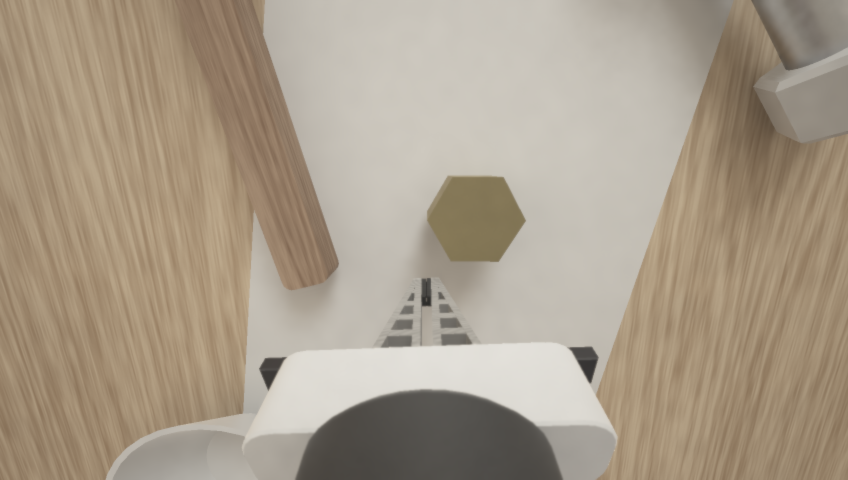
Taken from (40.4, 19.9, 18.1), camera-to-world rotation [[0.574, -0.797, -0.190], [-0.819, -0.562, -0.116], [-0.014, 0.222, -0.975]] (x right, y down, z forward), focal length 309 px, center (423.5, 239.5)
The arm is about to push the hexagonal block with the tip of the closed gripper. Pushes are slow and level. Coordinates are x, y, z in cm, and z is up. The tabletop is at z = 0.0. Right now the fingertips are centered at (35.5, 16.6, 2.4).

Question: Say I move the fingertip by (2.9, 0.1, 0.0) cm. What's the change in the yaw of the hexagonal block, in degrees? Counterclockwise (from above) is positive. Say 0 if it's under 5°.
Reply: 0
